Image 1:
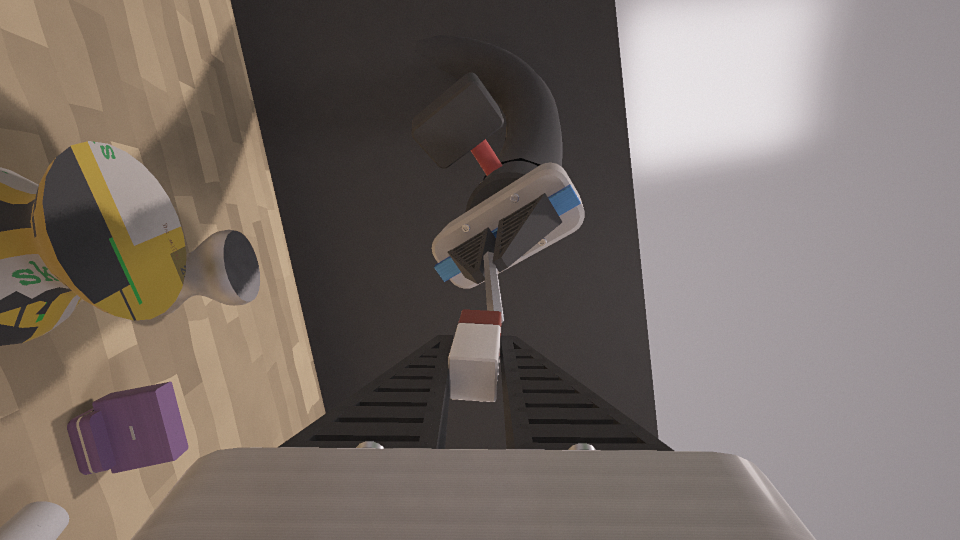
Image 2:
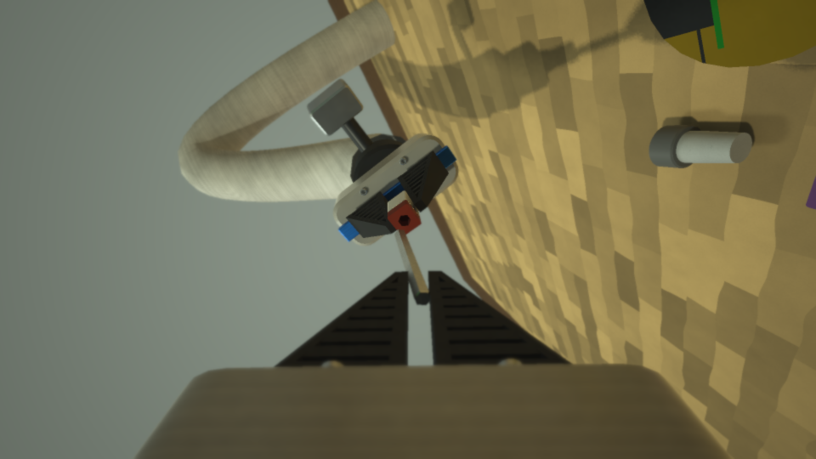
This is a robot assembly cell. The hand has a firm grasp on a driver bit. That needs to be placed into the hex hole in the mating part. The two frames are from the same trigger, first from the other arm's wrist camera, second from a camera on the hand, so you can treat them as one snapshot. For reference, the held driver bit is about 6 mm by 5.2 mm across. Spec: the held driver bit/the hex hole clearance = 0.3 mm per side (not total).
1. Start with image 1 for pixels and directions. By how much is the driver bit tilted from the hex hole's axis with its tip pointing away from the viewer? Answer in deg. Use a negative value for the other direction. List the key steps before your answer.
Tip at (495, 319)
50 mm back along its center line: (490, 266)
If it were straight, that would be at (501, 266)
The difference has a component of 1.4 px away from the viewer
At about 2.03 px/mm, that's 1.4 / 2.03 = 0.7 mm
Its back end leans asin(0.7 / 50) = 1° that way, so its tip points toward the viewer
Final answer: -1
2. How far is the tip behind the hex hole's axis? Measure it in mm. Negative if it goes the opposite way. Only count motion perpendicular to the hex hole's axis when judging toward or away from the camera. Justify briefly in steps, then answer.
Image 1: tip at (495, 319), hex hole at (481, 329)
Image 2: tip at (400, 234), hex hole at (404, 220)
Let g be the gap along the axis, d the offset away from image 1's camera, and s the offset to the right in image 1
s ≈ 4.3 mm
In image 1 it looks 4.3 mm out along the axis: 0.51 g - 0.86 d + 0.03 s = 4.3
In image 2 it looks 6.5 mm out along the axis: 0.34 g + 0.76 d + 0.55 s = 6.5
Solving: g = 9.9 mm, d = 1.0 mm
Final answer: 1.0
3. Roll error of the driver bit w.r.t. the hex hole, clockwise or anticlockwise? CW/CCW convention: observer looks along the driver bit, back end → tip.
clockwise
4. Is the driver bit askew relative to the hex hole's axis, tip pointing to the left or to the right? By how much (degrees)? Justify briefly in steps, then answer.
Tip at (495, 319)
50 mm back along its center line: (490, 266)
If it were straight, that would be at (501, 266)
The difference has a component of 11.3 px to the left
At about 2.18 px/mm, that's 11.3 / 2.18 = 5.2 mm
Its back end leans asin(5.2 / 50) = 6° that way, so its tip points to the right
Final answer: right, 6 deg
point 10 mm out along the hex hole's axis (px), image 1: (483, 314)
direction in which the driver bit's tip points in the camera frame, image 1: [0.01, 0.37, -0.93]
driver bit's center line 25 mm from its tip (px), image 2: (406, 253)
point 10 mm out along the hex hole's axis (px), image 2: (405, 227)
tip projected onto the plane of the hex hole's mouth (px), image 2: (399, 227)
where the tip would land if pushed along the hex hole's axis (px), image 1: (494, 333)
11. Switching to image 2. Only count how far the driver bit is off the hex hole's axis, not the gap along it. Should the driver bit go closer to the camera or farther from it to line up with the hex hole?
Closer
